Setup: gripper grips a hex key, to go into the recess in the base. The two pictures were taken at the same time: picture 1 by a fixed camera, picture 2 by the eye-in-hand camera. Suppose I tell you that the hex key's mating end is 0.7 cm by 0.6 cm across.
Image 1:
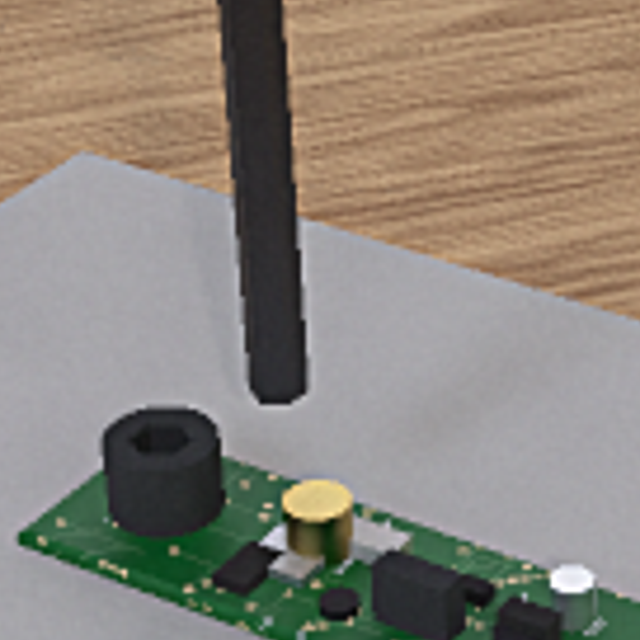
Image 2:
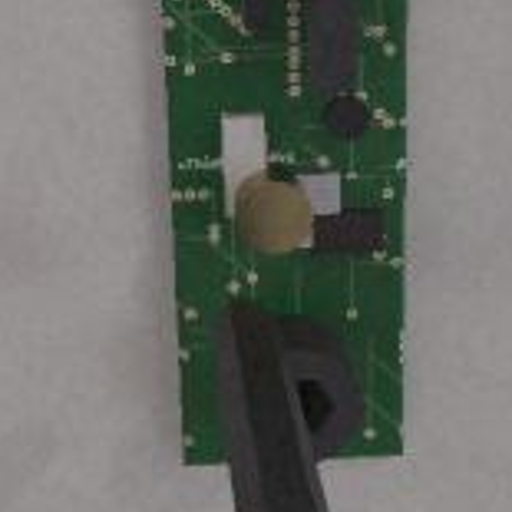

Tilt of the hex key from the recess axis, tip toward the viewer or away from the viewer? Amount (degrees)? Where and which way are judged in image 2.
0°
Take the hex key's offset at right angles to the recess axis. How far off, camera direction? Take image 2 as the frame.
13.9 mm too close to the camera.
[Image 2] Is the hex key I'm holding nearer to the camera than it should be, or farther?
It's nearer than it should be.
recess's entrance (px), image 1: [160, 438]
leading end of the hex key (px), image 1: [279, 392]
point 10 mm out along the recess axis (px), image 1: [153, 365]
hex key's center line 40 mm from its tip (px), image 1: [255, 76]
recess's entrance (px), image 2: [299, 409]
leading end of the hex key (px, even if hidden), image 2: [244, 326]
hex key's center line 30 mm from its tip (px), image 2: [277, 487]
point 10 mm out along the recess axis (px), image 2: [311, 456]
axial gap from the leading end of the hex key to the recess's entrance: 0.72 cm
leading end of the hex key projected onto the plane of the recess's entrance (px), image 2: [238, 297]
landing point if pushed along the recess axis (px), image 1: [283, 445]
